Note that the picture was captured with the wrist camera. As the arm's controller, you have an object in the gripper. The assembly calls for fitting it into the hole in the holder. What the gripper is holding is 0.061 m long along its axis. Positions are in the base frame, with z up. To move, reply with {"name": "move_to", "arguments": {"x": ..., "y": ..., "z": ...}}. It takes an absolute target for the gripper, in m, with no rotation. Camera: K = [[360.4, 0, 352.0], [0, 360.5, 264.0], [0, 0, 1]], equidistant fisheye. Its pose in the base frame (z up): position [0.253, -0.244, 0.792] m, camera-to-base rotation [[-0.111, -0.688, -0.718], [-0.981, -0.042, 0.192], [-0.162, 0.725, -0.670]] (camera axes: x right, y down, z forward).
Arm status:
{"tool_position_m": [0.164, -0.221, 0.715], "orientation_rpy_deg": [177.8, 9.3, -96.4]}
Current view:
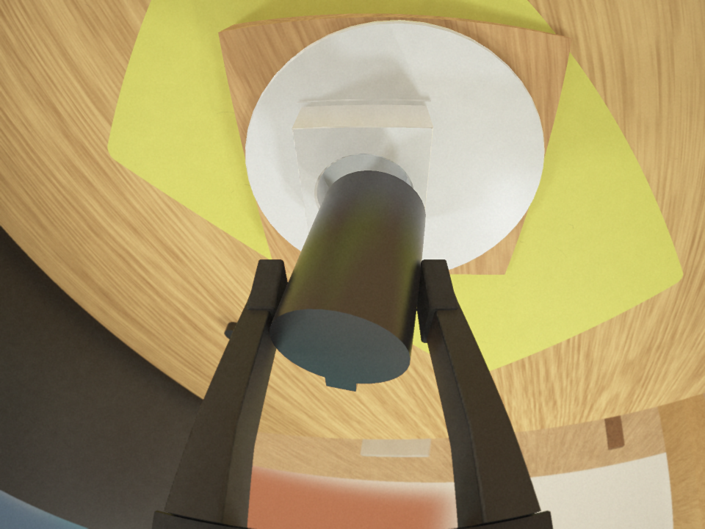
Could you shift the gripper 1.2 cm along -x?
{"name": "move_to", "arguments": {"x": 0.152, "y": -0.221, "z": 0.715}}
